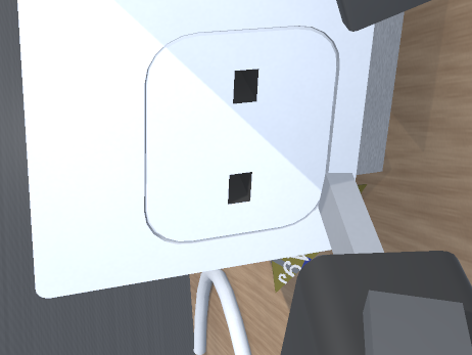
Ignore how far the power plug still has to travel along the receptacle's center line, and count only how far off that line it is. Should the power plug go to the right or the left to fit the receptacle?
It should go to the left.
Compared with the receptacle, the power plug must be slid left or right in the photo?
Left
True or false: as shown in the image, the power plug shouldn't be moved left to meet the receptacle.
False
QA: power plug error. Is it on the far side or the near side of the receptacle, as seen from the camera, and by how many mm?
Far side, 1.4 mm
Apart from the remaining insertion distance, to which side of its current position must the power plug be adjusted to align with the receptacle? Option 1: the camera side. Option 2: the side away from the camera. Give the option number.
1
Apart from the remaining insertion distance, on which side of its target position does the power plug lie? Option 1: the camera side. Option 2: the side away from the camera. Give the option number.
2
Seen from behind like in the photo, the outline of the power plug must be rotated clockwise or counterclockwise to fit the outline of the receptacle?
counterclockwise
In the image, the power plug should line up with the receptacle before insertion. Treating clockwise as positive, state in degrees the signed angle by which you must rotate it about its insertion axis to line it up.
-4°
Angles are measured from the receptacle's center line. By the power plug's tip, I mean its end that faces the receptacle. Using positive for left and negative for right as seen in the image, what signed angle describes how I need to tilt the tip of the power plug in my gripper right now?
7°
